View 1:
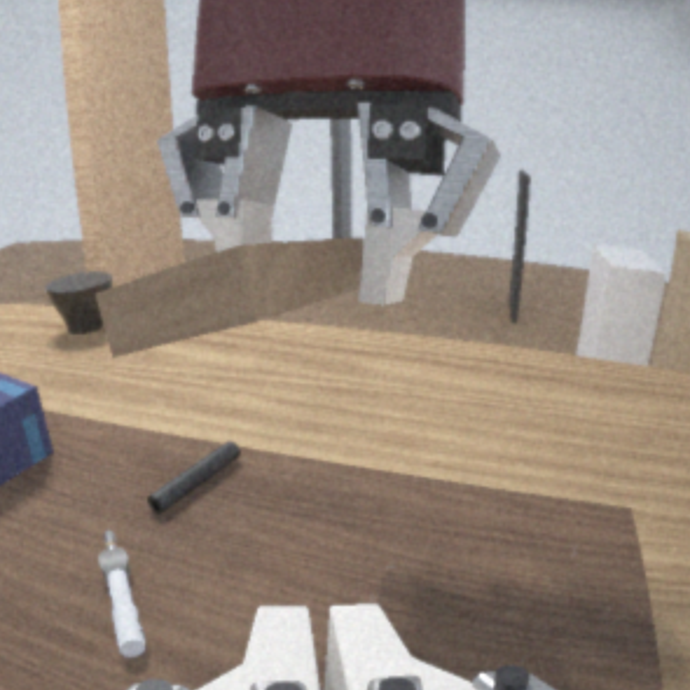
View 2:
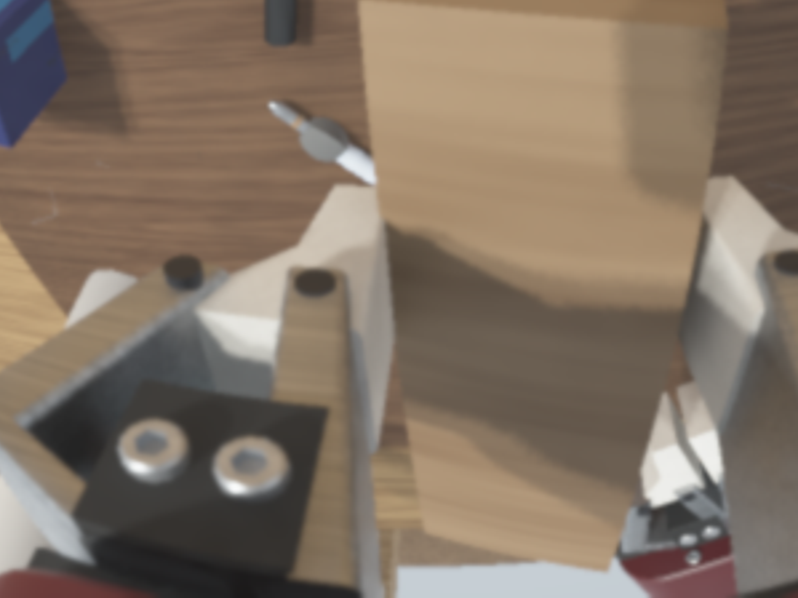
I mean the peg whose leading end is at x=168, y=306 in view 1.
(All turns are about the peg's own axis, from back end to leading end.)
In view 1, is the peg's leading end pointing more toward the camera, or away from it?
toward
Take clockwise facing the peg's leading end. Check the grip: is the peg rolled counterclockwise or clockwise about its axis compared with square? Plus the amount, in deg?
counterclockwise, 18.6°
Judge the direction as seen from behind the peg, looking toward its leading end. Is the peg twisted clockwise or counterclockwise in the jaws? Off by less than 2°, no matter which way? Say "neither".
clockwise
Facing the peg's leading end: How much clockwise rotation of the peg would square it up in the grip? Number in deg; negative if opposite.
+18.6
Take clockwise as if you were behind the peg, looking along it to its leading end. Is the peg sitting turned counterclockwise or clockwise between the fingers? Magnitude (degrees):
clockwise, 18.6°
